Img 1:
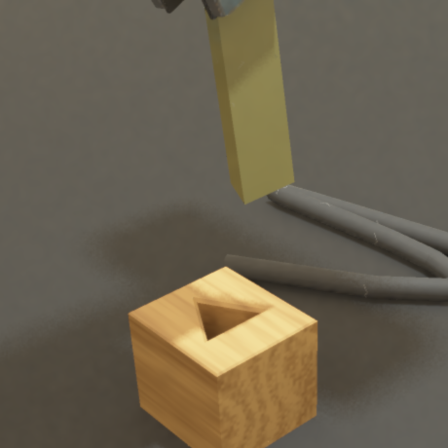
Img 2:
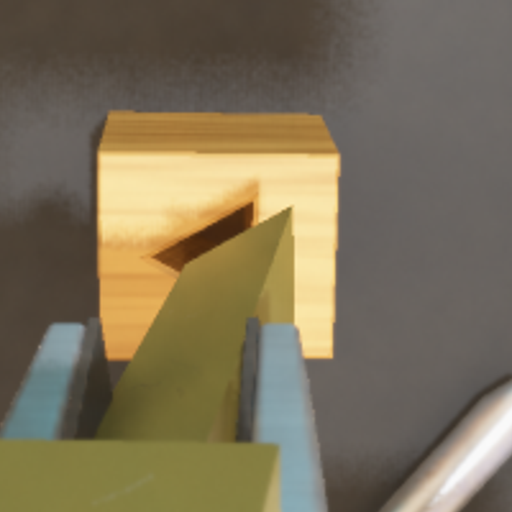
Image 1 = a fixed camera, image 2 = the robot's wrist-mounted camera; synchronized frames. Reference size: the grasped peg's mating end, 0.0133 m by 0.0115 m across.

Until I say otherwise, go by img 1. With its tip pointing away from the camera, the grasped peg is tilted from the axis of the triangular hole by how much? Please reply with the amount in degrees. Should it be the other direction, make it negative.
-7

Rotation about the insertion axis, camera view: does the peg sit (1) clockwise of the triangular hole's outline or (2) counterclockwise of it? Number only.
2

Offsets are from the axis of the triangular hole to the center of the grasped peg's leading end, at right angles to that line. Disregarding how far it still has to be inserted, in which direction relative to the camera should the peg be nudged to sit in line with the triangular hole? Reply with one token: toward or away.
toward

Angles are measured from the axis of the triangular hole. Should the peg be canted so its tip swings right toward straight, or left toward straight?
Left

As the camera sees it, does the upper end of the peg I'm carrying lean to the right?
No

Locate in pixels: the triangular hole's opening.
(221, 315)

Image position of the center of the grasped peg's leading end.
(256, 189)

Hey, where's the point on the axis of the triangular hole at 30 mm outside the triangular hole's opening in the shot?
(213, 186)

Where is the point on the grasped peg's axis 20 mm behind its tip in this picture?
(242, 86)

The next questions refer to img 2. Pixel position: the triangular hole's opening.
(218, 258)

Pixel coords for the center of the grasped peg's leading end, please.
(257, 264)

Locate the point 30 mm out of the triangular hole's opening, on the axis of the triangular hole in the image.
(224, 342)

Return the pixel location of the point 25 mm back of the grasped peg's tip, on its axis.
(226, 345)

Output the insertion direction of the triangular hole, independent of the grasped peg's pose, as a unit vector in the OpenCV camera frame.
[-0.12, -0.26, 0.96]

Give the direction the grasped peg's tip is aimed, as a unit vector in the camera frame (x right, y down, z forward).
[0.04, -0.24, 0.97]

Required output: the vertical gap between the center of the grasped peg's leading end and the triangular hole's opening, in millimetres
27.7

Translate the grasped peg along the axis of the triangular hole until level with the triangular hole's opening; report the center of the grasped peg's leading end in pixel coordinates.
(247, 198)

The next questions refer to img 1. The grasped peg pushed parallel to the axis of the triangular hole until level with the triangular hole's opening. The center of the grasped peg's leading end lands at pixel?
(260, 308)
